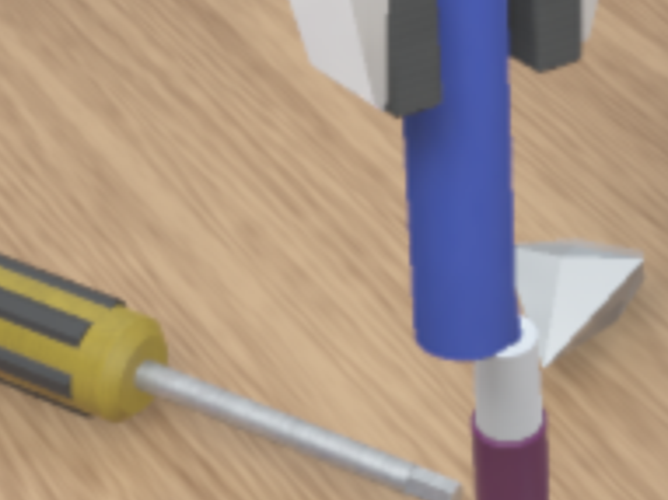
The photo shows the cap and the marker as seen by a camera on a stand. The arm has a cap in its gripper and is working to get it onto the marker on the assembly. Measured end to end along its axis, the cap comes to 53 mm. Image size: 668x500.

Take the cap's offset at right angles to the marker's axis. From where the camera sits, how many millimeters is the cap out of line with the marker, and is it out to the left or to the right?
4 mm, to the left
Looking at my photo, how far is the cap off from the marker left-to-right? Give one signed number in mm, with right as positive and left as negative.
-4 mm
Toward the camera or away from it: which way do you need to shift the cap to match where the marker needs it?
Away
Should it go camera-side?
No.
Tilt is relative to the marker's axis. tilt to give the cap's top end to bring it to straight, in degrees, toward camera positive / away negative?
+13°
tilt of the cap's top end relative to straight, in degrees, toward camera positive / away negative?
-13°
